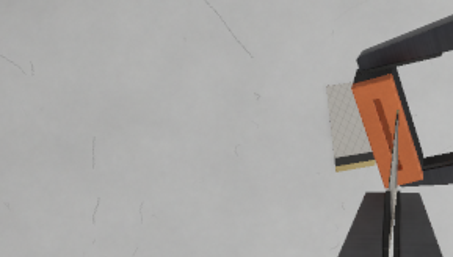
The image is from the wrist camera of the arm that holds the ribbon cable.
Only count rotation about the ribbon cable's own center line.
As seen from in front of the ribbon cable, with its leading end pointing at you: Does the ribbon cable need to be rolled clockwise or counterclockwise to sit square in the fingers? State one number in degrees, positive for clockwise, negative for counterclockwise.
4.2

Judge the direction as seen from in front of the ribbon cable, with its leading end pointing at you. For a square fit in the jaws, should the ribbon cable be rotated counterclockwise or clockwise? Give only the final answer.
clockwise

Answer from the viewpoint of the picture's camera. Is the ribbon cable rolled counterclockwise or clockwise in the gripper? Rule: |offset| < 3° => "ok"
clockwise
